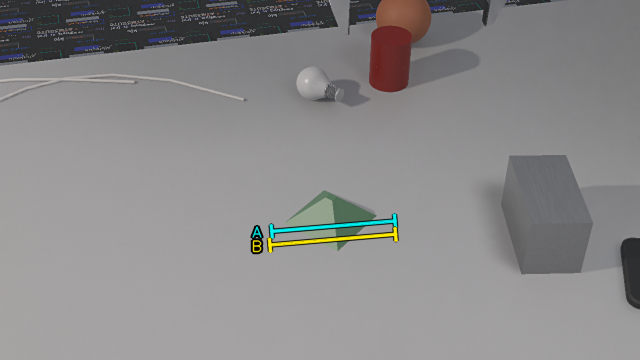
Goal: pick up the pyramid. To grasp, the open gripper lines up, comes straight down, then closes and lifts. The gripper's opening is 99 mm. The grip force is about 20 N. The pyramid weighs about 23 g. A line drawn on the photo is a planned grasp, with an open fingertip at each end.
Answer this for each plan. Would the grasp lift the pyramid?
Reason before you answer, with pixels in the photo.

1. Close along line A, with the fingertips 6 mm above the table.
Open fingertips: (271, 231) and (395, 220)
Way in: clear.
The fingers overlap it by 13 mm from their tips.
They meet a corner or a slope.
That's too steep for friction to hold.
Answer: No.
